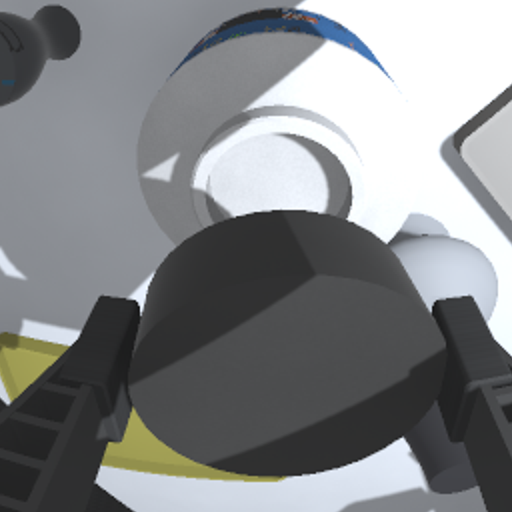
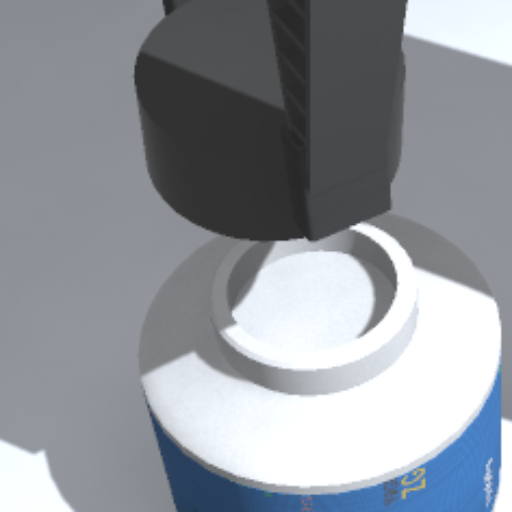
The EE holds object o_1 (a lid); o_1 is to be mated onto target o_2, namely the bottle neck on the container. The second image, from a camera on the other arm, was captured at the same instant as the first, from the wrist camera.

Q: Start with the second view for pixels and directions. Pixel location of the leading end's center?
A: (273, 145)
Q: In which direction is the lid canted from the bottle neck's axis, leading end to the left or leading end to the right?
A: Left
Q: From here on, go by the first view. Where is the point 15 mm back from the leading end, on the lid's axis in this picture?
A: (287, 368)
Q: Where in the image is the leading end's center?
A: (279, 319)
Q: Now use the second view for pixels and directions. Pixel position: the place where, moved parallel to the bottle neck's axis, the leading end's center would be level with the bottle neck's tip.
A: (295, 294)
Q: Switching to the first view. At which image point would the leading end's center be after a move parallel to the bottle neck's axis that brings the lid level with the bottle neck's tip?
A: (281, 213)
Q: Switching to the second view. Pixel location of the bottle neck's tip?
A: (311, 284)
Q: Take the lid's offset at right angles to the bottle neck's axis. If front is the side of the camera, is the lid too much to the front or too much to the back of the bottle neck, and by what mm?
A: Too much to the front, 2.3 mm.
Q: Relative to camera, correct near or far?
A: Far
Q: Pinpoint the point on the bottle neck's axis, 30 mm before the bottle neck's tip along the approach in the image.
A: (299, 189)
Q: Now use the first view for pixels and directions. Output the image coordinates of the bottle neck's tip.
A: (278, 198)
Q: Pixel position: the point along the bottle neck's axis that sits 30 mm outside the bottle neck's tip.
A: (277, 260)
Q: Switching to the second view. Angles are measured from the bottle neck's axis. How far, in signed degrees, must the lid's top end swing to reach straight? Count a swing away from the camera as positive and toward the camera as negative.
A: +4°
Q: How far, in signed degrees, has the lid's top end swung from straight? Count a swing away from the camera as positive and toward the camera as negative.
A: -4°
